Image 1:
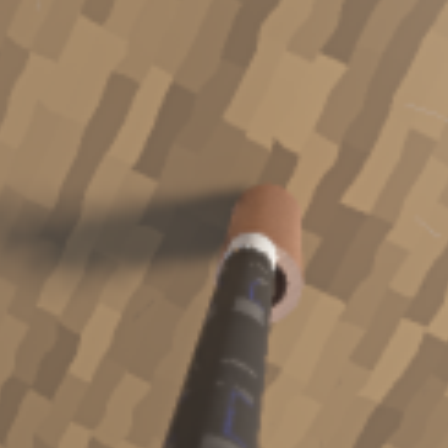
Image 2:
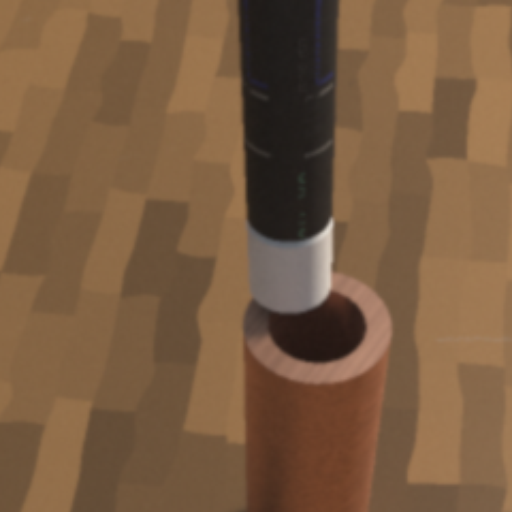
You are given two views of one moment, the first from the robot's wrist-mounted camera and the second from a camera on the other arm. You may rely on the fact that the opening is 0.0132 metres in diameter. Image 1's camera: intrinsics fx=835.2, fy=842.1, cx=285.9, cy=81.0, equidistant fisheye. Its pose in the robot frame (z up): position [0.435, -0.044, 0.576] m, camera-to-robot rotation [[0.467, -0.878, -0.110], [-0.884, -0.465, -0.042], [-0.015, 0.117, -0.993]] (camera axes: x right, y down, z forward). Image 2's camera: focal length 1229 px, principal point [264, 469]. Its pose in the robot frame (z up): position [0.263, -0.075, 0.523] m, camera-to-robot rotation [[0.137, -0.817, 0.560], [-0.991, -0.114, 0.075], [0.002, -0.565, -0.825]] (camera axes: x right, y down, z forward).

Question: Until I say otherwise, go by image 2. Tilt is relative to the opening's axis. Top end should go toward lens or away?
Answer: toward
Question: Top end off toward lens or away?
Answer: away
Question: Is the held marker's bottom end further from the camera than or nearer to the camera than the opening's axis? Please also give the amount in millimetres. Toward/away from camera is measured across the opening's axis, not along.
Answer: 5.8 mm further
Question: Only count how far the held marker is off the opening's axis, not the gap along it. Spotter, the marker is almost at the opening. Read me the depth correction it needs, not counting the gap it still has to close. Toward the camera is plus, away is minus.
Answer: +5.8 mm
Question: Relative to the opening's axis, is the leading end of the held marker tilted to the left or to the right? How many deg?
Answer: 1° right
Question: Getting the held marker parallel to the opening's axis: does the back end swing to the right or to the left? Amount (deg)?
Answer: 1° right
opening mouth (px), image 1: [258, 284]
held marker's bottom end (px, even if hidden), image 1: [251, 256]
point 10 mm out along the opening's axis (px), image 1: [255, 300]
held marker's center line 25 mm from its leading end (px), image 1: [244, 288]
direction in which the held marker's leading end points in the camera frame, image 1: [0.01, -0.05, 1.00]
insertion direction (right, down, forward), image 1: [0.01, -0.12, 0.99]
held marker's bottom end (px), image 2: [289, 289]
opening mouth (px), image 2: [317, 325]
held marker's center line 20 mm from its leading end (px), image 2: [289, 170]
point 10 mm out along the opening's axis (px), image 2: [320, 273]
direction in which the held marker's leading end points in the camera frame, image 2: [0.02, 0.62, 0.78]
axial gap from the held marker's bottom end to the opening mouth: 0.5 mm
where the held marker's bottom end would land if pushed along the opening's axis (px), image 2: [289, 292]
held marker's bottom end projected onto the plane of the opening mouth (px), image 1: [251, 255]
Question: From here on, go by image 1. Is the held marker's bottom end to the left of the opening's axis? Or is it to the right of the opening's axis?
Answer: left
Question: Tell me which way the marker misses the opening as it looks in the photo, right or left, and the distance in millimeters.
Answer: Left, 2.4 millimeters
